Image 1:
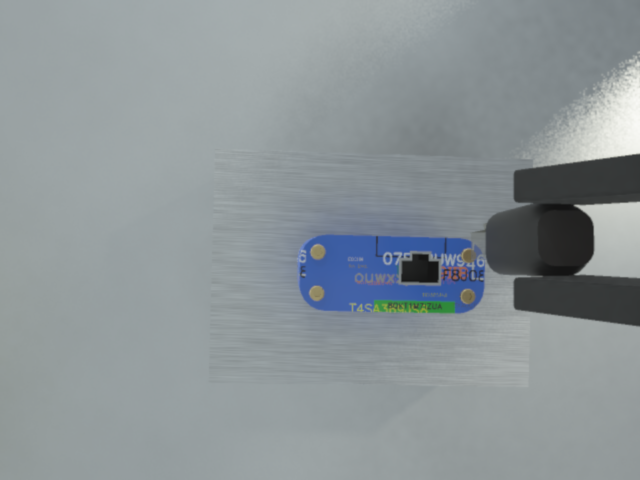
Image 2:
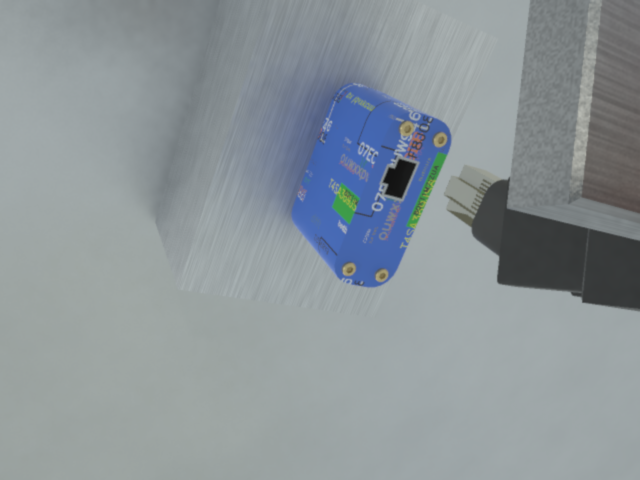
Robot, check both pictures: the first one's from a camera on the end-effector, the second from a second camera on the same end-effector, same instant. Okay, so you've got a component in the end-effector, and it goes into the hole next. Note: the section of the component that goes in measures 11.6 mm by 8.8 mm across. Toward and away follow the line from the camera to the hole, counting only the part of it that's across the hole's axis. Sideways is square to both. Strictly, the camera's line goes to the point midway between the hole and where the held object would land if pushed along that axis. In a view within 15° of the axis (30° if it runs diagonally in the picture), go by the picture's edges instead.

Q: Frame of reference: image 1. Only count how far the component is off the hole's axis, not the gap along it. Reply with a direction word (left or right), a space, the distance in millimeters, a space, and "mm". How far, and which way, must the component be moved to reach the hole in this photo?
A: left 9.7 mm
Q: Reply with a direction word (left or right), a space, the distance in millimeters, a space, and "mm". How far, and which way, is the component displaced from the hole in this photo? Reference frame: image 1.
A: right 9.7 mm
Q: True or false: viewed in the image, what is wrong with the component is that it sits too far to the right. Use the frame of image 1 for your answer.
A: True
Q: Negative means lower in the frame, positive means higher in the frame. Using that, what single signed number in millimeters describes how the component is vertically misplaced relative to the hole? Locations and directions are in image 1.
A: +8.0 mm
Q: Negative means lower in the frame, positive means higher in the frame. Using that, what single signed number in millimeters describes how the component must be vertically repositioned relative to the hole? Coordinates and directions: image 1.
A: -8.0 mm
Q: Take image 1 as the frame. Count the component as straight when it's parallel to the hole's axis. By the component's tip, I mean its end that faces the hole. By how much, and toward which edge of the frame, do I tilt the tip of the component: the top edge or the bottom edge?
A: 2° toward the top edge
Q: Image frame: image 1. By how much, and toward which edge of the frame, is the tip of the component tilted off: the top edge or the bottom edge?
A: 2° toward the bottom edge
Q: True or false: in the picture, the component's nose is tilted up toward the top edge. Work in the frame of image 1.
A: False
